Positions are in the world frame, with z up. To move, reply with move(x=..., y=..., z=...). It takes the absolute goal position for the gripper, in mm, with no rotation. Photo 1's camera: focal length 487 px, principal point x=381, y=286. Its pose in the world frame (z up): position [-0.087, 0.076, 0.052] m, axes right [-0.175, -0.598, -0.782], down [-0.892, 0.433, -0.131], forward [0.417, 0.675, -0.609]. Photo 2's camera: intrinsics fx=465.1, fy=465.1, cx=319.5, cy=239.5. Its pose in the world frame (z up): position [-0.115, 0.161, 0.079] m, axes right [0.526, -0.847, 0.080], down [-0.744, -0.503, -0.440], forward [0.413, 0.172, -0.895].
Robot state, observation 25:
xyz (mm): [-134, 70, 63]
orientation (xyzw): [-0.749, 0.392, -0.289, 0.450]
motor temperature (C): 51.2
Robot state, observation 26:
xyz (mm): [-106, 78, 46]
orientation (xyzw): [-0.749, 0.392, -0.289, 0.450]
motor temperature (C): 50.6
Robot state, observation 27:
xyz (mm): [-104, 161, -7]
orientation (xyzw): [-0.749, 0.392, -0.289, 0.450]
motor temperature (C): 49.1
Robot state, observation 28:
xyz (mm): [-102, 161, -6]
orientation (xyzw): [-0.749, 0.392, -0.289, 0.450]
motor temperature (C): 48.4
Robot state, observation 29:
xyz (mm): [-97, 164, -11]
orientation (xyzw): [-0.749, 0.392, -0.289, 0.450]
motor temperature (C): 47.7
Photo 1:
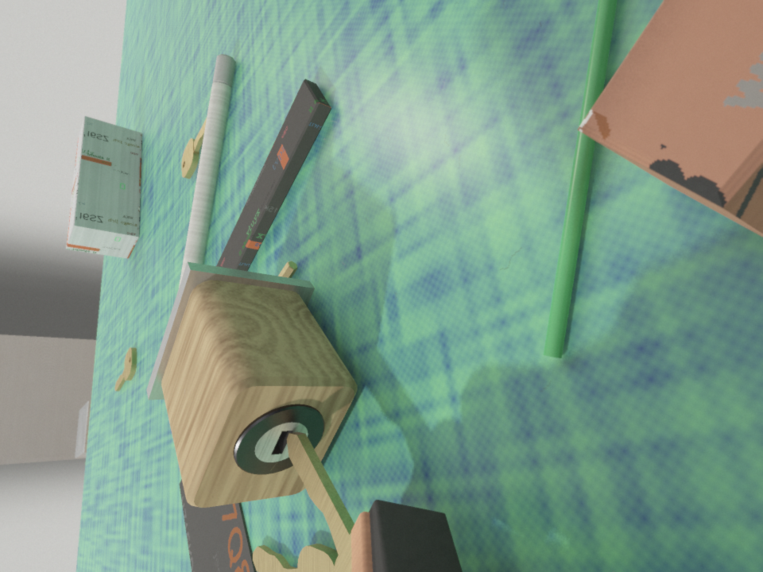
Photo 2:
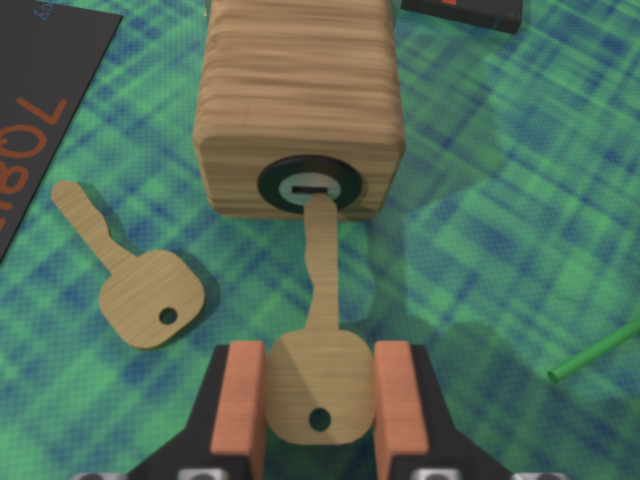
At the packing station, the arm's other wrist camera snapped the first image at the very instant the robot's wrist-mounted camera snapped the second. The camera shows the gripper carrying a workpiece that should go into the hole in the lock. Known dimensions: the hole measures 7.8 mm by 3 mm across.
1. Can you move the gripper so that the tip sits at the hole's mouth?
move(x=-98, y=166, z=-9)
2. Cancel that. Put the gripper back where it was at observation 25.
move(x=-134, y=70, z=63)
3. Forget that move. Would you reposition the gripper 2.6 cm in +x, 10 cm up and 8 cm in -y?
move(x=-71, y=84, z=89)
